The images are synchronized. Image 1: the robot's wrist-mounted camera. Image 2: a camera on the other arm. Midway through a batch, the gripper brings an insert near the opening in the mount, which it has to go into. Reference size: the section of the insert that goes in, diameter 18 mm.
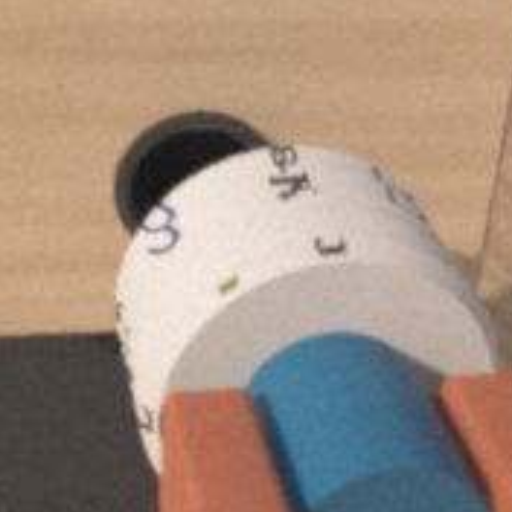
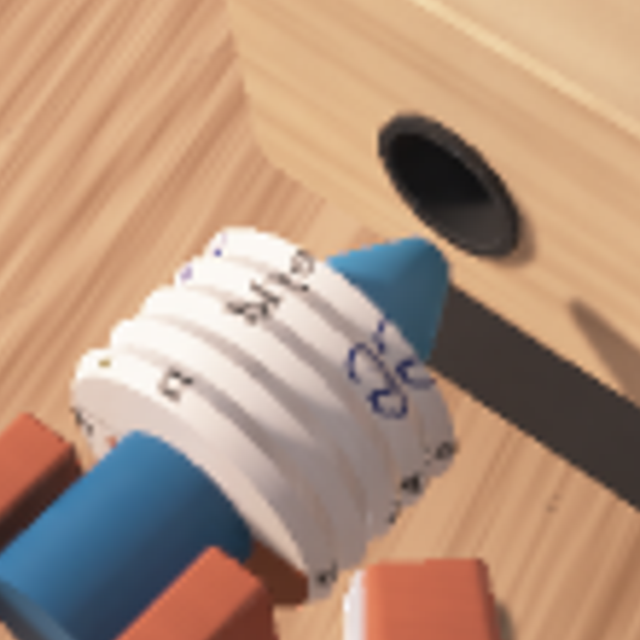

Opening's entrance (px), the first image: (197, 190)
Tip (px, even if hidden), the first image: (247, 221)
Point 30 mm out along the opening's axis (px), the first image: (231, 308)
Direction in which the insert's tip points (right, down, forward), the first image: [-0.14, -0.50, 0.85]
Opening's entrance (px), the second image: (444, 191)
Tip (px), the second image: (429, 258)
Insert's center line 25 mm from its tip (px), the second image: (301, 384)
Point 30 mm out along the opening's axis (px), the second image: (290, 342)
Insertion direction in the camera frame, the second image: [0.62, -0.67, 0.41]
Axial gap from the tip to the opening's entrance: 9.5 mm
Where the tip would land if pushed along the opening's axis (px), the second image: (476, 211)
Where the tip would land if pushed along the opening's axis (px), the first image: (236, 187)
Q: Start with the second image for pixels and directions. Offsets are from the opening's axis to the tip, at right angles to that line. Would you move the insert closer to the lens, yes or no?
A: No
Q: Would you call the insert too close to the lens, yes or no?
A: Yes
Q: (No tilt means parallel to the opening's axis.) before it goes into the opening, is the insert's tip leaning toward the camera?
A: no
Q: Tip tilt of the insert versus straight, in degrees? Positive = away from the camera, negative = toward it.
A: +3°
